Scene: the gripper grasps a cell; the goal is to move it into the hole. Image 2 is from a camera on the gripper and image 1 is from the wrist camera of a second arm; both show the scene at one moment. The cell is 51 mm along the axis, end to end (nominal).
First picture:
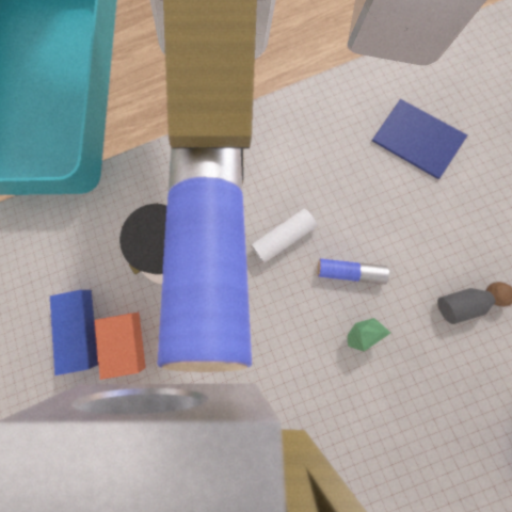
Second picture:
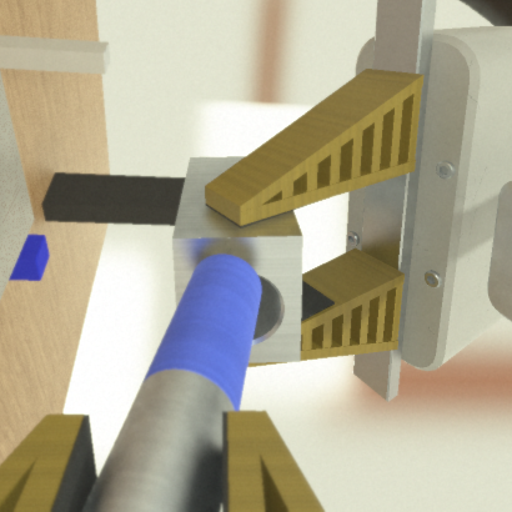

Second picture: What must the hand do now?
Tilt the cell's tail end 12 degrees to the right, pivoting on its tip. Move the cell 3 mm to the right and 9 mm further from the camera. Then push it straight in.
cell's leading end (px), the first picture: [204, 367]
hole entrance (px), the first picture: [142, 399]
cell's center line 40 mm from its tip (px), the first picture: [205, 154]
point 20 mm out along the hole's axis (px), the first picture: [148, 257]
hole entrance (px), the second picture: [241, 310]
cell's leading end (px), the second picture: [226, 284]
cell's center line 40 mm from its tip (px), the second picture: [160, 488]
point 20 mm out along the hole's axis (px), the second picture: [246, 386]
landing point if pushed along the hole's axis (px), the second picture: [226, 274]
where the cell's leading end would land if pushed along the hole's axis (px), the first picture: [204, 394]
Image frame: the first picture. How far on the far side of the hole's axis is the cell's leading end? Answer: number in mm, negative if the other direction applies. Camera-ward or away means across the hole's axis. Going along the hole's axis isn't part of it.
2
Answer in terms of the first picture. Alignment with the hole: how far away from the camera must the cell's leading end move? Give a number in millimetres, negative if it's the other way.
-2
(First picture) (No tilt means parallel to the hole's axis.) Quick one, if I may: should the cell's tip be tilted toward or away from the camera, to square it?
Away
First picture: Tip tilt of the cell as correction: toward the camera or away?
As correction, the tip should be tilted 11° away from the camera.
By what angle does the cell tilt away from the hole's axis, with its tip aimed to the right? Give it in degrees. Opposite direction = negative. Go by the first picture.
-1
